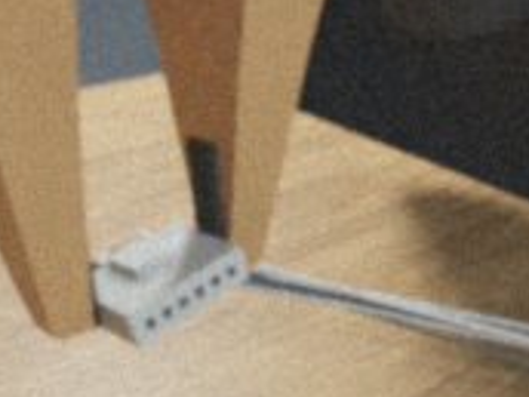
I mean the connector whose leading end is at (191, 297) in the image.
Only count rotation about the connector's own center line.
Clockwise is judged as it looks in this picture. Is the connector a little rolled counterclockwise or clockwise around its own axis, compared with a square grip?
Counterclockwise
